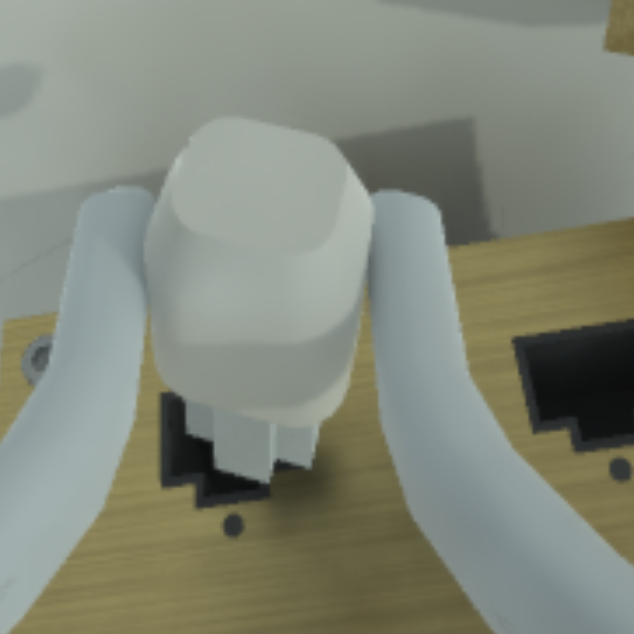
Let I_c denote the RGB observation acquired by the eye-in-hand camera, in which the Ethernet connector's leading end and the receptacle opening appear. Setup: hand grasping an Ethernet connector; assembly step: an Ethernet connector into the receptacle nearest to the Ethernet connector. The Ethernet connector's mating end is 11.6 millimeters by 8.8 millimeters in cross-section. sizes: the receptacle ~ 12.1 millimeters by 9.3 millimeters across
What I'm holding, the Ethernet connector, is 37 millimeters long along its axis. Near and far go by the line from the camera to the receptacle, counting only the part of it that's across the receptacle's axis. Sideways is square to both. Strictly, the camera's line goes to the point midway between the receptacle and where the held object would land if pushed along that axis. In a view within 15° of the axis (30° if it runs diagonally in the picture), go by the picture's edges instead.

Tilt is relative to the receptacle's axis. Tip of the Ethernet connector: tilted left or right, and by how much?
Left by 13°

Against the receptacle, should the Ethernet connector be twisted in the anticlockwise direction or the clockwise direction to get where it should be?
anticlockwise

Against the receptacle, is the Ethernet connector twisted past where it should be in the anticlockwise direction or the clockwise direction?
clockwise

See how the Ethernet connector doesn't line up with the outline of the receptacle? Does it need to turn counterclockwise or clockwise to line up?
counterclockwise

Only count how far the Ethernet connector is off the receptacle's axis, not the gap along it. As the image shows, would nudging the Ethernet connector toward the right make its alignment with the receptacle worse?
Yes

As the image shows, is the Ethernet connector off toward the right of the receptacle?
Yes

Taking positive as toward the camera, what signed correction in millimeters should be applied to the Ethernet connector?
-4 mm
